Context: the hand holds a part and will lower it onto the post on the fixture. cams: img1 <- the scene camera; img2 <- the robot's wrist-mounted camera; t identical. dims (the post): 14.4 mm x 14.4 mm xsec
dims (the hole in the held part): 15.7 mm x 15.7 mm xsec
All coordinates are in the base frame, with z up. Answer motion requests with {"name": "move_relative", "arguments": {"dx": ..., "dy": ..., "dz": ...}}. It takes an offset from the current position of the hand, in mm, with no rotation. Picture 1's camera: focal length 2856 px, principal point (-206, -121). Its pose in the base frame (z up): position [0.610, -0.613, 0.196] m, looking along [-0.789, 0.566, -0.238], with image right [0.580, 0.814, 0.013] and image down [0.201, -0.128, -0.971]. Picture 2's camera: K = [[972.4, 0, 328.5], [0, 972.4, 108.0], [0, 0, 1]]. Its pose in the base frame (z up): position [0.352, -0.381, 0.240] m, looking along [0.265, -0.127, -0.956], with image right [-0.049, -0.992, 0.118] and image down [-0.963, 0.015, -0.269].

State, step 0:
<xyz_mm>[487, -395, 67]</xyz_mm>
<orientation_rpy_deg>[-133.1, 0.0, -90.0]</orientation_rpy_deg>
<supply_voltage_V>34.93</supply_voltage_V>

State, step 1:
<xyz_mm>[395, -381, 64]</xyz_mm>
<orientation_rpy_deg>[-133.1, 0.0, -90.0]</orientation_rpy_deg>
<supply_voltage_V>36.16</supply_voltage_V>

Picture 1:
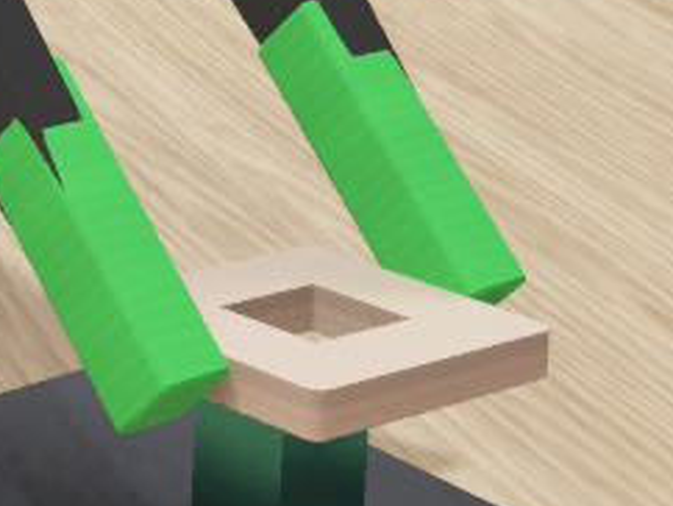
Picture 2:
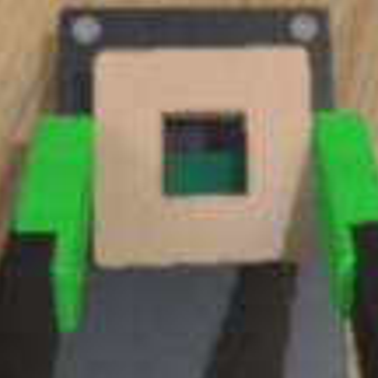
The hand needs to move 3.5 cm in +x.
{"name": "move_relative", "arguments": {"dx": 35, "dy": 0, "dz": 0}}
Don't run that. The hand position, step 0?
[487, -395, 67]
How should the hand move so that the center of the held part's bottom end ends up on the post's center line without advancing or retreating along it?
{"name": "move_relative", "arguments": {"dx": -5, "dy": 0, "dz": 0}}
